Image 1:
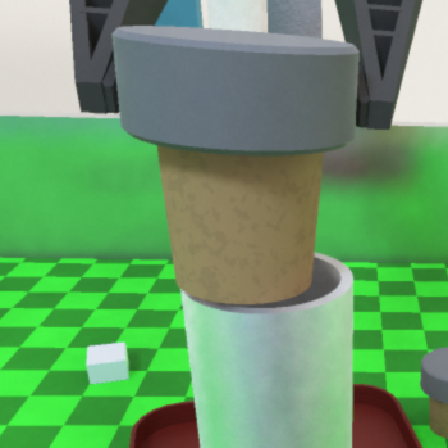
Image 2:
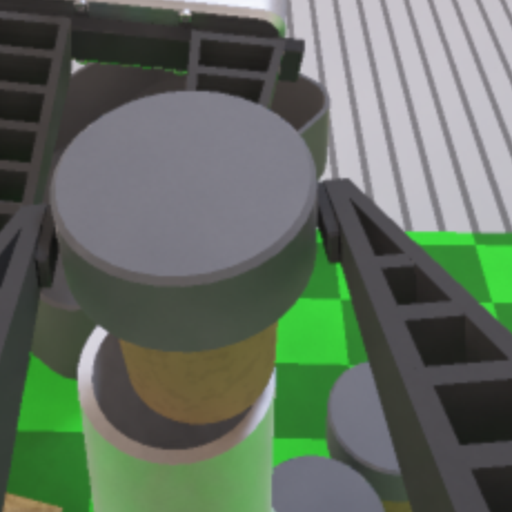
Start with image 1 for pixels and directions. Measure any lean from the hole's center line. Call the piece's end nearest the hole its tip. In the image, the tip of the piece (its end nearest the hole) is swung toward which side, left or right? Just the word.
left
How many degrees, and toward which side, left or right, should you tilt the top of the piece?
2.8 degrees, left
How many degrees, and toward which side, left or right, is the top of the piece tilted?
2.8 degrees, right
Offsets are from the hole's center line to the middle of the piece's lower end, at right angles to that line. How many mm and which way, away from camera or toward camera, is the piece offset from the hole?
2.2 mm toward the camera.
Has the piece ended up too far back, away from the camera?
No
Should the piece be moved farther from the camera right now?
Yes
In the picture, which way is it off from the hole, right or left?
left
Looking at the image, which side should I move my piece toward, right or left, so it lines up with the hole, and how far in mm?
Right, 4.9 mm
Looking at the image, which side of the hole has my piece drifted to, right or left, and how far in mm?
Left, 4.9 mm
